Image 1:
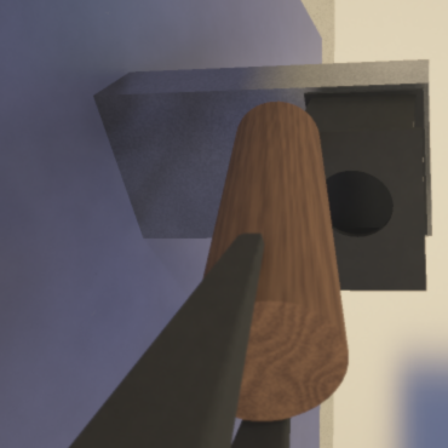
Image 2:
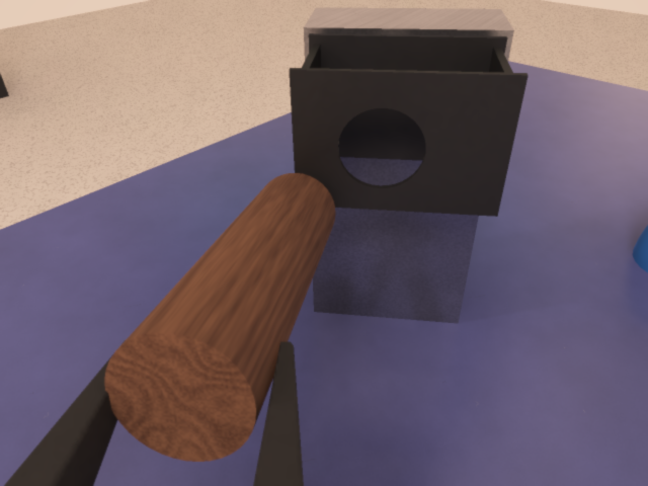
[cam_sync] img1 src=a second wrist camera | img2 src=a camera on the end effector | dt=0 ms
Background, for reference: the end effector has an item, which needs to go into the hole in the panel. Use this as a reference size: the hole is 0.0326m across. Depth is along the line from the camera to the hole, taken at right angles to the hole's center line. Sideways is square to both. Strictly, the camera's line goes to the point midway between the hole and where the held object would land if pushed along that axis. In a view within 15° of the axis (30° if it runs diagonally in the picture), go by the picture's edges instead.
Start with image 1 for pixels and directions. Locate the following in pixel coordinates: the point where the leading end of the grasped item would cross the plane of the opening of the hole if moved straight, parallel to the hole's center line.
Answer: (281, 135)
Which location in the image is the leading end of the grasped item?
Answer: (278, 141)
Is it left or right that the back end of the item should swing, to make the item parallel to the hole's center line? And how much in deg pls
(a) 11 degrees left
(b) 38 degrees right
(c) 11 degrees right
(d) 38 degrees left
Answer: a
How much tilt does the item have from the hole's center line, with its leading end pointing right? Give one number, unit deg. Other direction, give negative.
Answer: -11
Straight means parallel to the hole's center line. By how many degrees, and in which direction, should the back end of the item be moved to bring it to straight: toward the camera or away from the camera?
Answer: 7°, away from the camera
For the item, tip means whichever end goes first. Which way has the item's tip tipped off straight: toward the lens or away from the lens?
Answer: Away from the lens, by 7°.
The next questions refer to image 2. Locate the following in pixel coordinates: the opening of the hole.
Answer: (381, 150)
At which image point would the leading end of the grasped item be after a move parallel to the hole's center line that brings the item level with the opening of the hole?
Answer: (298, 204)
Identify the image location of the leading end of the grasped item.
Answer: (296, 211)
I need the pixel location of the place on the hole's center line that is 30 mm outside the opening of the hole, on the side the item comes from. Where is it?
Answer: (377, 191)
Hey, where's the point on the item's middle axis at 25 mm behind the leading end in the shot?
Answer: (282, 234)
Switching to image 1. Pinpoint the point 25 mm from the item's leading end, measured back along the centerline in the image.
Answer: (277, 168)
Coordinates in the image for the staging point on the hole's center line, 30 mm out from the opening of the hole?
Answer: (344, 247)
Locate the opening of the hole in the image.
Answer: (354, 204)
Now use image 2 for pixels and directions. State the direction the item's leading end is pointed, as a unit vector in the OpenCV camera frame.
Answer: [0.16, -0.38, 0.91]
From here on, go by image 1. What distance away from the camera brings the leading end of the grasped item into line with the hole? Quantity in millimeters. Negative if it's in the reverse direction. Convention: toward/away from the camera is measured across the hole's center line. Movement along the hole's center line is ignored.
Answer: +18.1
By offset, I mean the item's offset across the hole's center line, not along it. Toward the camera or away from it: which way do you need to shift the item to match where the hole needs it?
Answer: Away
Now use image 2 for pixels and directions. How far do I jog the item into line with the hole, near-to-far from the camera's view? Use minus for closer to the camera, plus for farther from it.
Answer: -31.6 mm
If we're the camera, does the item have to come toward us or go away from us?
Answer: toward us
